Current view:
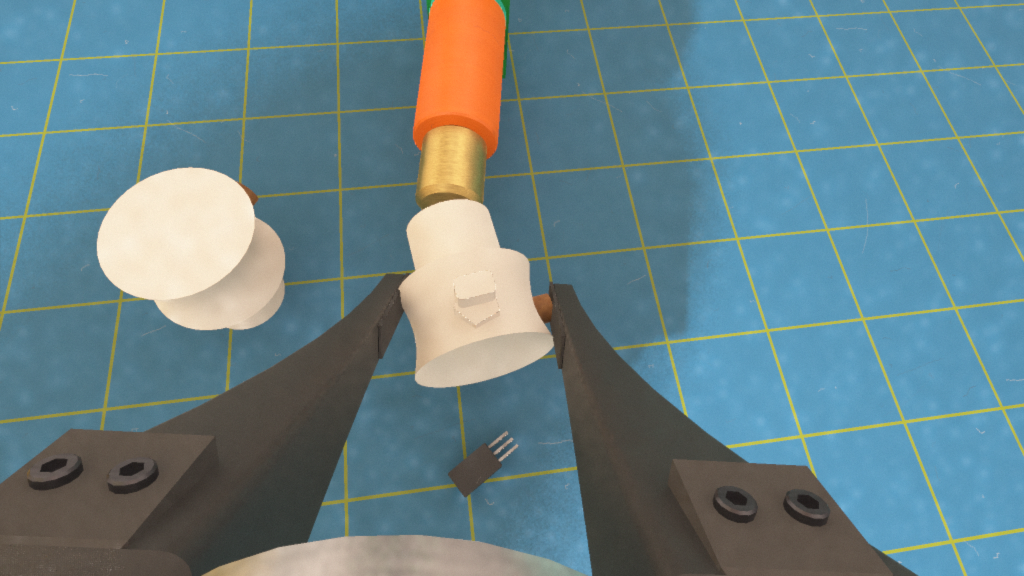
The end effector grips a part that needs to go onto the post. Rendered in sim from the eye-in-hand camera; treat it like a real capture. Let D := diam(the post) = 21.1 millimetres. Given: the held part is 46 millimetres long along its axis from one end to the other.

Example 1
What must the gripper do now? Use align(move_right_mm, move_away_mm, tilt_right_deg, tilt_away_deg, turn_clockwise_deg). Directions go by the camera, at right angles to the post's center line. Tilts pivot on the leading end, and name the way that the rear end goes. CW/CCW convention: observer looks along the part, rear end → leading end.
align(-0.4, -0.4, -18, 4, 0)
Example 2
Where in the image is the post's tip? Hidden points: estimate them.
(448, 207)
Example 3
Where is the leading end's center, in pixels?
(448, 223)
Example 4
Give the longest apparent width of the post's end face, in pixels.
56 px
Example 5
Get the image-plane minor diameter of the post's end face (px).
28 px
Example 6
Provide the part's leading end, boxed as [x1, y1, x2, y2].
[406, 198, 488, 246]
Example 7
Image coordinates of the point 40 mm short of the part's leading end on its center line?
(481, 343)
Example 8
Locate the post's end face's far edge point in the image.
(447, 221)
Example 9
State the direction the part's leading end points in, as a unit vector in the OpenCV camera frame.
[-0.27, -0.88, 0.38]
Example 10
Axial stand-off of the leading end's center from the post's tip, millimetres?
6 mm
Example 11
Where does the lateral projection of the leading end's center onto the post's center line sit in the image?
(447, 223)
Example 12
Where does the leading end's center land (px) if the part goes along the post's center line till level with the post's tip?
(450, 208)
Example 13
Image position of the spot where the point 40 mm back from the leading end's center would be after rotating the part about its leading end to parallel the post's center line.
(435, 349)
